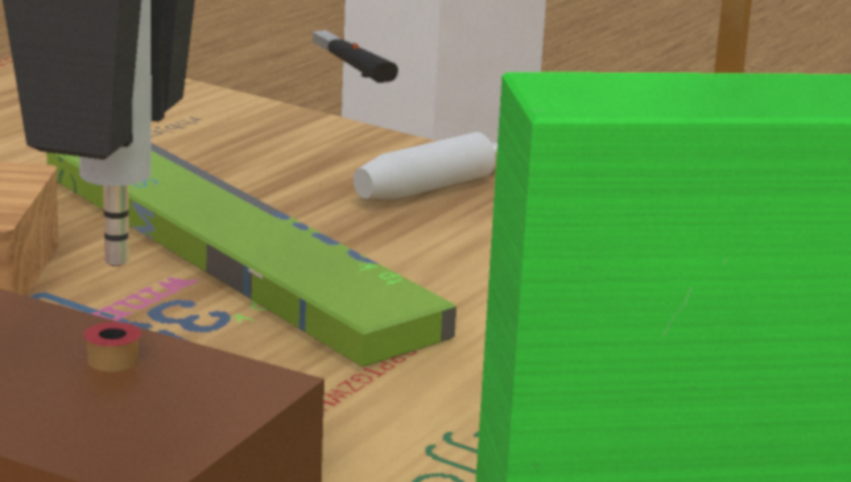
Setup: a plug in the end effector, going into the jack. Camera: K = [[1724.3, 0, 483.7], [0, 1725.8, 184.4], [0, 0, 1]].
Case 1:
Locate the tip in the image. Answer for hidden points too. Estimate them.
(116, 263)

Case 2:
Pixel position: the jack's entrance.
(112, 334)

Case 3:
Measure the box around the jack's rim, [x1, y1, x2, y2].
[98, 328, 126, 340]

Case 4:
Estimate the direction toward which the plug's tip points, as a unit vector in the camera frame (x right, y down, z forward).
[-0.06, 0.94, 0.34]

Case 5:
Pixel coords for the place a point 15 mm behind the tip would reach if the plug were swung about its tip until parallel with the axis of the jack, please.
(115, 167)

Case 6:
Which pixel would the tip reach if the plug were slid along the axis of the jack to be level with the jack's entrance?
(117, 315)

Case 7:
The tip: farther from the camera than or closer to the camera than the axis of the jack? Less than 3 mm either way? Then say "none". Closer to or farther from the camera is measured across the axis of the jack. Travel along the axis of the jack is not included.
farther
